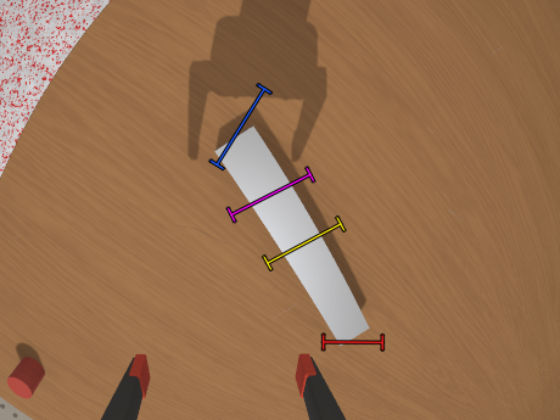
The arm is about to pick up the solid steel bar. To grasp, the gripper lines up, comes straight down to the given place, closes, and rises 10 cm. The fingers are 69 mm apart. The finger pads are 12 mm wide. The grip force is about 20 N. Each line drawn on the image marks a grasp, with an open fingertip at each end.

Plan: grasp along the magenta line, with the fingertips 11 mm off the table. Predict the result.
It swings in the fingers, since they grip too far from its center of mass.
